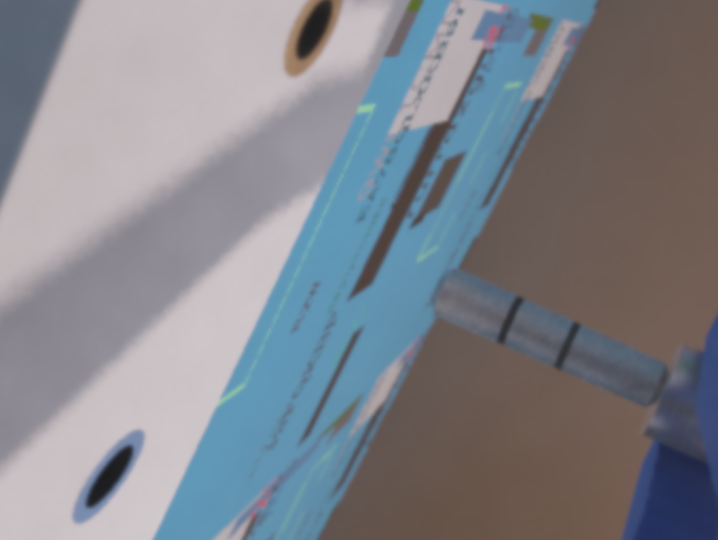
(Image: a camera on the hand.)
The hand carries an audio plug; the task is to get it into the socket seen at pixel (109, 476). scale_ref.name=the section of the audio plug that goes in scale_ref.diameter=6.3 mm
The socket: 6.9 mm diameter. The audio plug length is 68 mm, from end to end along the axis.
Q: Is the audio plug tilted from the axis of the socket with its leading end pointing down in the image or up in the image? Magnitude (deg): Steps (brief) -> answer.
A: Leading end at (438,288)
30 mm back along its center line: (661,387)
If it were straight, that would be at (652,405)
The difference has a component of 18.0 px up in the image
At about 7.67 px/mm, that's 18.0 / 7.67 = 2.3 mm
Its back end leans asin(2.3 / 30) = 4° that way, so its leading end points down in the image
Answer: down, 4 degrees
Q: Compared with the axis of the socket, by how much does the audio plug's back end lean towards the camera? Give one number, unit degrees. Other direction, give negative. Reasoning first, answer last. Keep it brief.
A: Leading end at (438,288)
30 mm back along its center line: (661,387)
If it were straight, that would be at (652,405)
The difference has a component of 2.5 px closer to the camera
At about 1.49 px/mm, that's 2.5 / 1.49 = 1.7 mm
Its back end leans asin(1.7 / 30) = 3° that way, so its leading end points farther from the camera
Answer: +3
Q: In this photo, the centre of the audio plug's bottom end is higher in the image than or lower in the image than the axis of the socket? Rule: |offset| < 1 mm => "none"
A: higher
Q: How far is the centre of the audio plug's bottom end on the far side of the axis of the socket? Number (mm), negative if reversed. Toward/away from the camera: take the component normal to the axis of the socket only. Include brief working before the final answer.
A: Leading end at (438,288), socket at (109,476)
Gap along the axis ≈ 14.9 mm
Pushed straight in, it lands at (322,224)
Its miss has a component of 45.1 px farther from the camera
Scale that way ≈ 2.61 px/mm
Offset = 45.1 / 2.61 = 17.3 mm
Answer: +17.3
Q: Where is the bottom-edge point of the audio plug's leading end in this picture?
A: (430,304)
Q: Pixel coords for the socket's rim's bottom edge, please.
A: (89,508)
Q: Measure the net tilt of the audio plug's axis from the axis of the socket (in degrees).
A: 6 degrees
